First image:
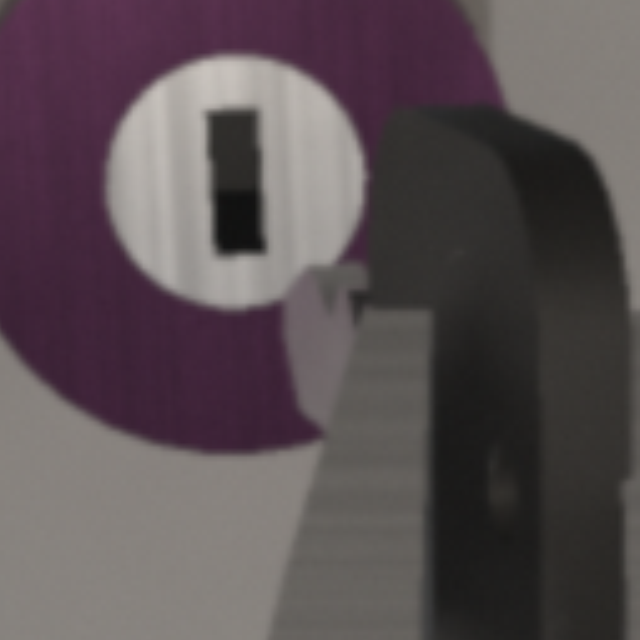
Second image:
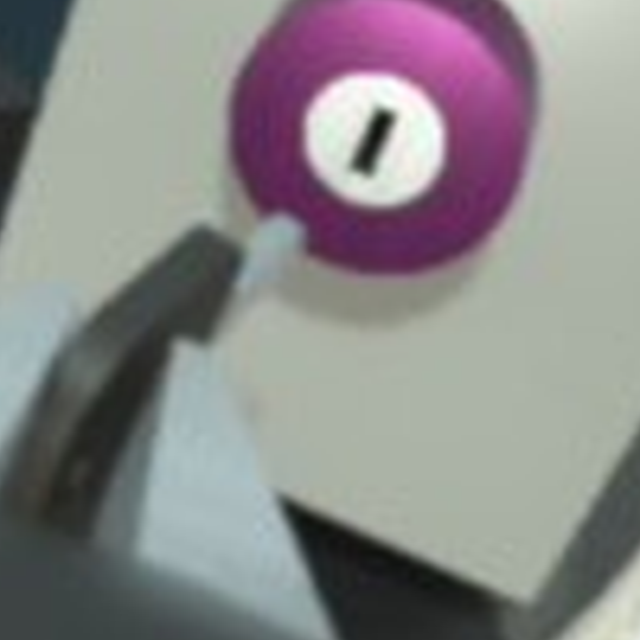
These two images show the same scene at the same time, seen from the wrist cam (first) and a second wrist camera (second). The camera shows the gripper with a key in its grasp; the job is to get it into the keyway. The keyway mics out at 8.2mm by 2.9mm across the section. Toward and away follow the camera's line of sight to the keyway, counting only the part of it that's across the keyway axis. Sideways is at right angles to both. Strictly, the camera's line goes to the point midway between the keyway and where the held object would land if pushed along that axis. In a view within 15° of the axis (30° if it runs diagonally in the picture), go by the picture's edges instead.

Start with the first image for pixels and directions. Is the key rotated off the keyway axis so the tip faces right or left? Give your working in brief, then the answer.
Tip at (311, 315)
30 mm back along its center line: (476, 438)
If it were straight, that would be at (335, 476)
The difference has a component of 142.1 px right
At about 24.66 px/mm, that's 142.1 / 24.66 = 5.8 mm
Its back end leans asin(5.8 / 30) = 11° that way, so its tip points left
Final answer: Left
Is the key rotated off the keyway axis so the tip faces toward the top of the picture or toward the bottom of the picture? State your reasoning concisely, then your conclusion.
Tip at (311, 315)
30 mm back along its center line: (476, 438)
If it were straight, that would be at (335, 476)
The difference has a component of 31.8 px toward the top of the picture
At about 23.86 px/mm, that's 31.8 / 23.86 = 1.3 mm
Its back end leans asin(1.3 / 30) = 2° that way, so its tip points toward the bottom of the picture
Final answer: Down
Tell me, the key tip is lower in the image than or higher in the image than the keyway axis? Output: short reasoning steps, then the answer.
Tip at (311, 315), keyway at (235, 182)
Gap along the axis ≈ 27.4 mm
Pushed straight in, it lands at (294, 204)
Its miss has a component of 23.8 px toward the bottom of the picture
Scale that way ≈ 18.04 px/mm
Offset = 23.8 / 18.04 = 1.3 mm
Final answer: Lower
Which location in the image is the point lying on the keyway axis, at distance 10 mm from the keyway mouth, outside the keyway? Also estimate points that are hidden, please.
(238, 218)
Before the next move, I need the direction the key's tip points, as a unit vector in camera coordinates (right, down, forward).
[-0.27, -0.09, 0.96]
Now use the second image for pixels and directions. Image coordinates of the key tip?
(288, 241)
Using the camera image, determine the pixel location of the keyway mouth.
(373, 141)
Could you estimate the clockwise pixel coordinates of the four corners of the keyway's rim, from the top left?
(375, 101), (402, 113), (371, 180), (345, 168)
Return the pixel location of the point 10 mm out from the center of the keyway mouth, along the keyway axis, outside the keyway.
(353, 184)
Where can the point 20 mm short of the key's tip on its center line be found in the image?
(183, 340)
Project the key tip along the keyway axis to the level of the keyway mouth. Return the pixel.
(350, 116)
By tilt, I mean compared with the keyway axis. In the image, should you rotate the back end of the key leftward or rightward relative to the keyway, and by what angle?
Rightward, 11°
